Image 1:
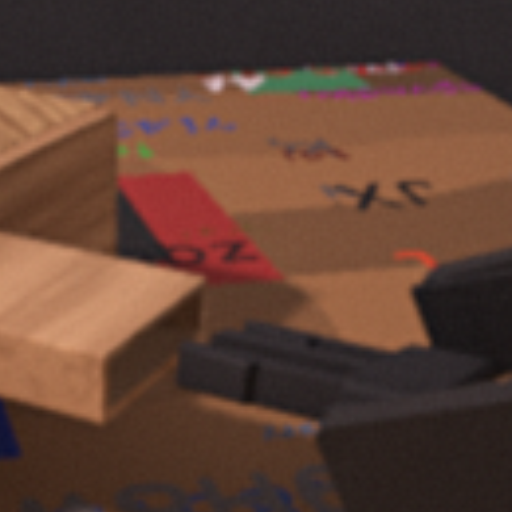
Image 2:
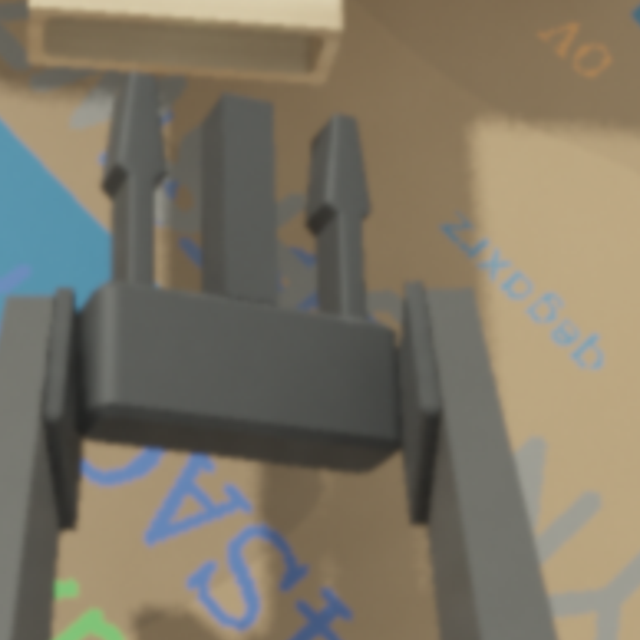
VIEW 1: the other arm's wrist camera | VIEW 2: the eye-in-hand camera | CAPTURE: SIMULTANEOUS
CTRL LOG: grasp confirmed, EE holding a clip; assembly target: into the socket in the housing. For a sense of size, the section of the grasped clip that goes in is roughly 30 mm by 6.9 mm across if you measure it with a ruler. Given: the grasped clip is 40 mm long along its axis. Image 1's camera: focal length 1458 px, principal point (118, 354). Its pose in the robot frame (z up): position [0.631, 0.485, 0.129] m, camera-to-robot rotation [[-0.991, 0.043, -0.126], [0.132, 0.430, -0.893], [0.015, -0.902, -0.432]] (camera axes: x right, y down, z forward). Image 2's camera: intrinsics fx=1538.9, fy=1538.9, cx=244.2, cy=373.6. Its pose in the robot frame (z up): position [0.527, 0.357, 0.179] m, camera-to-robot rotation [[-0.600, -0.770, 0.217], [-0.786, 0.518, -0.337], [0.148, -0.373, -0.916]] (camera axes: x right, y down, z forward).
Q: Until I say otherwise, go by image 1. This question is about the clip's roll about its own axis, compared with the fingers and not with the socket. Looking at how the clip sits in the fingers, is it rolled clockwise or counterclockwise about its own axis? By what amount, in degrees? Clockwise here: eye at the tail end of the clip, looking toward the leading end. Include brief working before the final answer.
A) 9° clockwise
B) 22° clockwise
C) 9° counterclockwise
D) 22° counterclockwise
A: Across its leading end, its midline runs from (211, 373) to (217, 330)
Square in the fingers, that would run from (215, 370) to (214, 333)
So it's rolled about 22° clockwise
So: B

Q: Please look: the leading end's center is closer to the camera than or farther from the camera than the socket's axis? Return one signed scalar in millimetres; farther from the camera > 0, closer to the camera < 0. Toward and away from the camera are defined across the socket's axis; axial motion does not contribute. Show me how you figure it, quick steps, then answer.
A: Image 1: leading end at (214, 351), socket at (157, 347)
Image 2: leading end at (236, 110), socket at (183, 46)
Let g be the gap along the axis, d the offset away from image 1's camera, and s the offset downward in image 1
s ≈ -1.5 mm
In image 1 it looks 8.8 mm out along the axis: 0.91 g + 0.41 d = 8.8
In image 2 it looks 5.9 mm across the axis (right is positive): 0.83 d - 0.56 s = 5.9
Solving: g = 6.9 mm, d = 6.1 mm
So: 6.1

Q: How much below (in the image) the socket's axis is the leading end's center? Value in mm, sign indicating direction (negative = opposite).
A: -1.5

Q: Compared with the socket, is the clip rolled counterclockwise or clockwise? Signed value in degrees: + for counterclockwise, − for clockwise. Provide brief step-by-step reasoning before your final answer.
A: Across its leading end, its midline runs from (211, 373) to (217, 330)
Matched to the socket, that would run from (213, 371) to (215, 331)
So it's rolled about 14° clockwise
So: -14
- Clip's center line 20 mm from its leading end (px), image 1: (336, 379)
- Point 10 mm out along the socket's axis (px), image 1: (216, 362)
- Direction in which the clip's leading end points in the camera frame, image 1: [-0.88, -0.21, 0.43]
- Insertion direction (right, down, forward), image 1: [-0.88, -0.22, 0.43]
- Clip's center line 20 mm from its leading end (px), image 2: (239, 270)
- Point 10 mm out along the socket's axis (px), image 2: (183, 123)
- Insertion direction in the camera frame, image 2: [-0.02, -0.93, 0.37]
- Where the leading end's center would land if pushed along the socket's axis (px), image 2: (235, 57)
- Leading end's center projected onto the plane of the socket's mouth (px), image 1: (175, 342)

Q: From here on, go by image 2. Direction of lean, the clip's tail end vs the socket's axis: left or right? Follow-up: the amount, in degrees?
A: 0°
